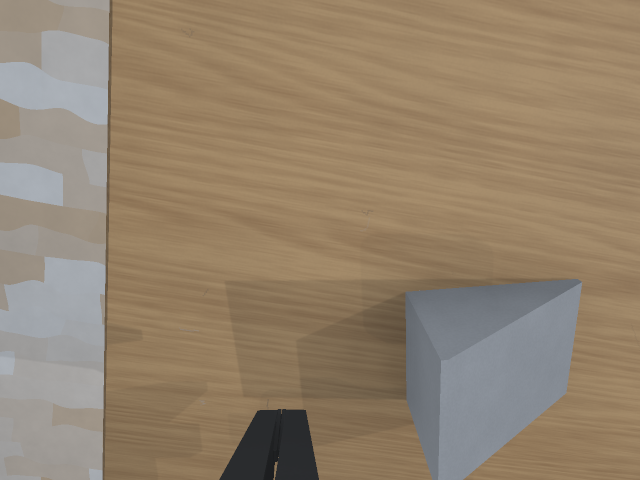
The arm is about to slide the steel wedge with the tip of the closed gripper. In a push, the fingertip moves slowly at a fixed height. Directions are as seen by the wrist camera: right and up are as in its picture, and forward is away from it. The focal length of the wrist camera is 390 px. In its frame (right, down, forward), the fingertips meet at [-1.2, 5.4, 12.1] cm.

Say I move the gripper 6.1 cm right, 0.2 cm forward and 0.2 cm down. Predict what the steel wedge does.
It slides along with almost no turn.

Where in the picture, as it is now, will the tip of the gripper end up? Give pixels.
[477, 417]
